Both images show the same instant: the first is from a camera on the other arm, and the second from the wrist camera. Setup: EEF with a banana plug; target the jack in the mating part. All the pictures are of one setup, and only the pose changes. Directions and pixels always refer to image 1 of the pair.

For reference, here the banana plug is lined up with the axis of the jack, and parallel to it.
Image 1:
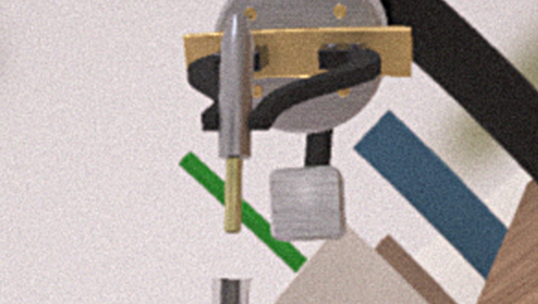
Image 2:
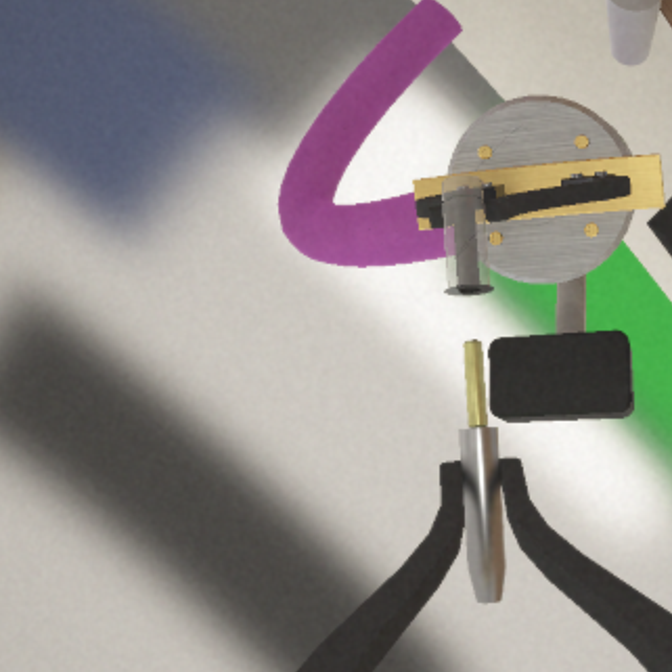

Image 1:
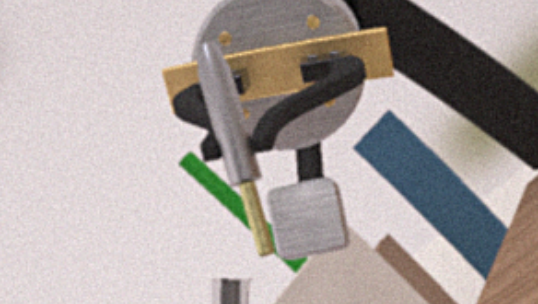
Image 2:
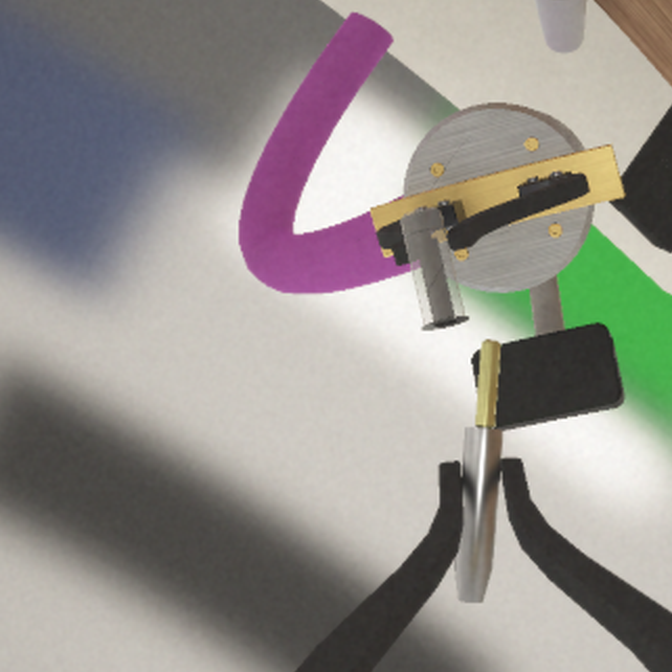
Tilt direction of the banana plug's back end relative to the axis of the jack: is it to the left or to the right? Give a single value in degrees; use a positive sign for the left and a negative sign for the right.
17
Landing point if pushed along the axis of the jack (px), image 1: (266, 280)

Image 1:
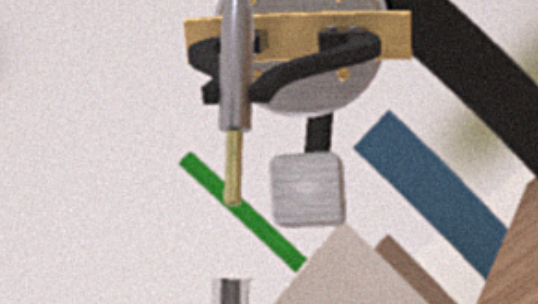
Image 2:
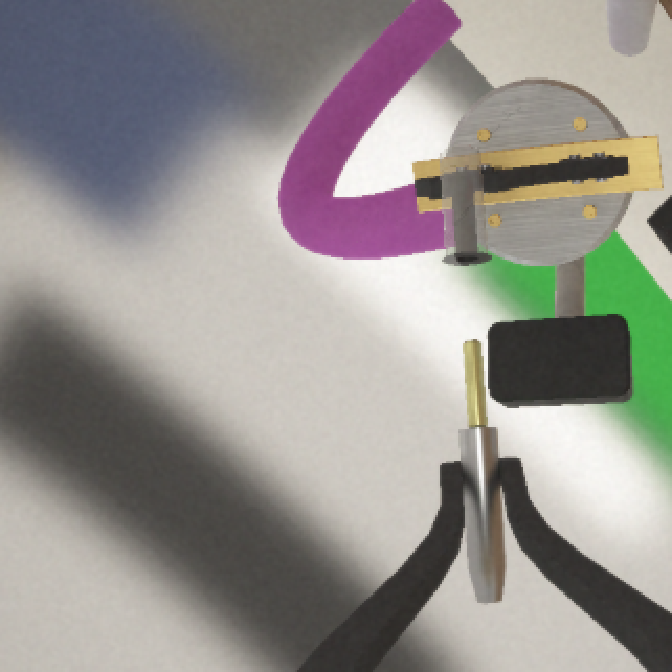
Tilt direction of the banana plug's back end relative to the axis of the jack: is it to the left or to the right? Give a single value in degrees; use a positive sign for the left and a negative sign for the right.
0
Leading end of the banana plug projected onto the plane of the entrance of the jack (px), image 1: (230, 278)

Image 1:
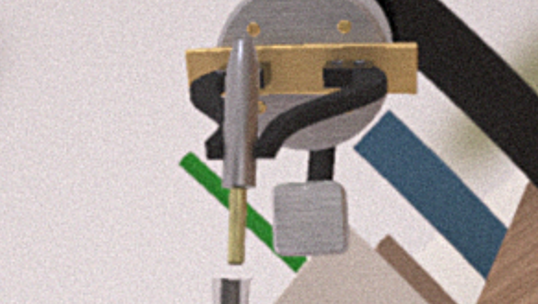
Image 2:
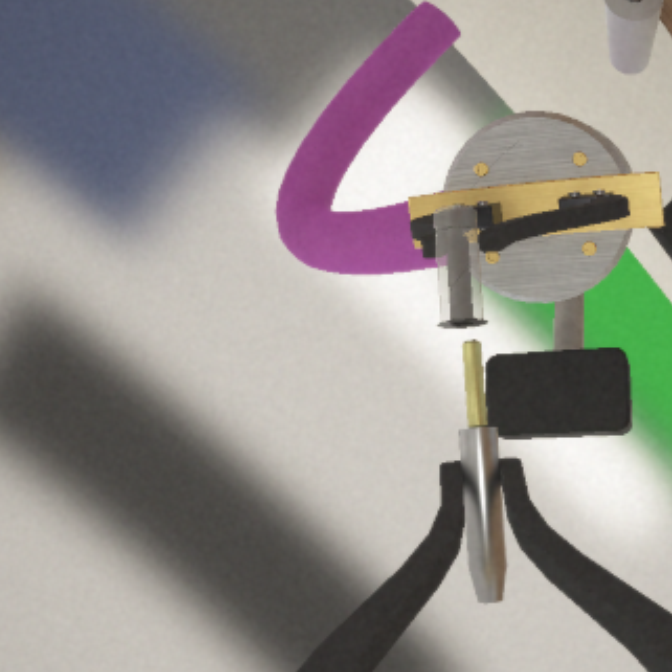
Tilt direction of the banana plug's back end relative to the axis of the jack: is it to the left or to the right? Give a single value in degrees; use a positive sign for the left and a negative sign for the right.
-1
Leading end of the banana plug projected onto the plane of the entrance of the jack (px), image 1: (235, 279)

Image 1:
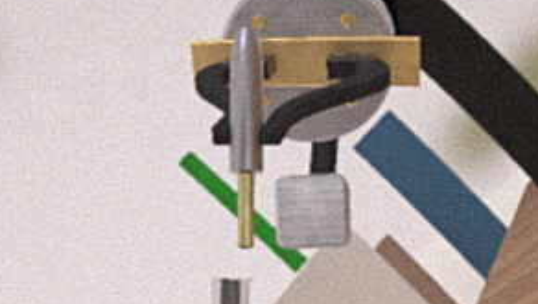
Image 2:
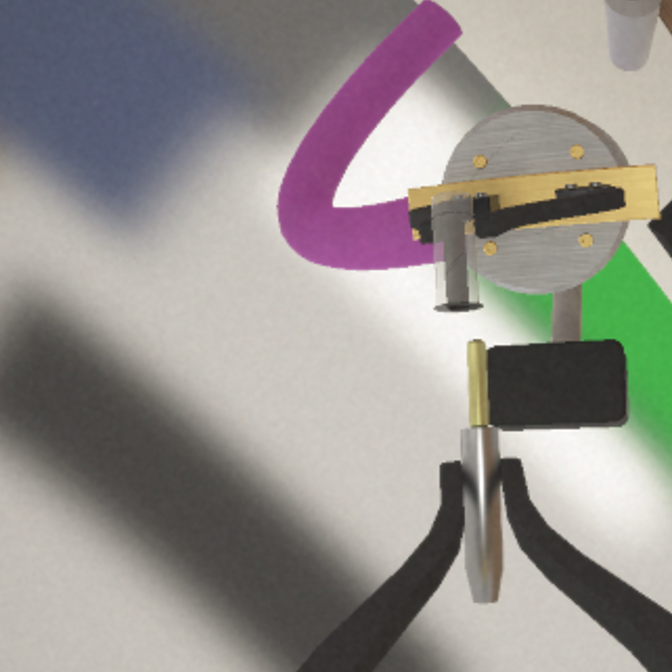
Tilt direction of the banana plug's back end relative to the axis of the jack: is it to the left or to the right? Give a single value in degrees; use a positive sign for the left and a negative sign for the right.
1
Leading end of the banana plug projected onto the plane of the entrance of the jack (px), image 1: (244, 279)
